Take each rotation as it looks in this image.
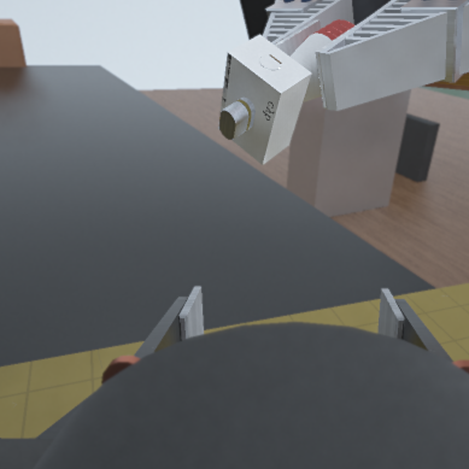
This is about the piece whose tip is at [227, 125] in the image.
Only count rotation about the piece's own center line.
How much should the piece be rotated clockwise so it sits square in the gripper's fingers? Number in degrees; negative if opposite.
-30
